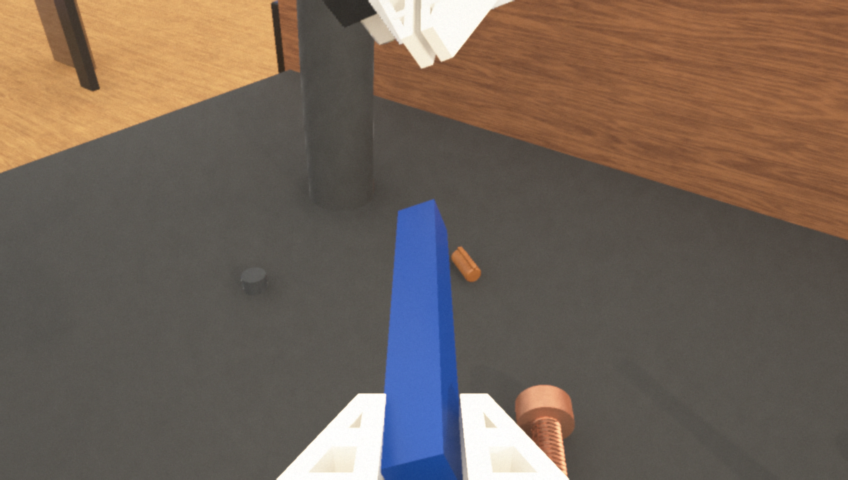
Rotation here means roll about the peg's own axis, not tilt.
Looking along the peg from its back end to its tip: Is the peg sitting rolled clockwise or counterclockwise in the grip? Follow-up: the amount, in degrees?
20.6 degrees counterclockwise
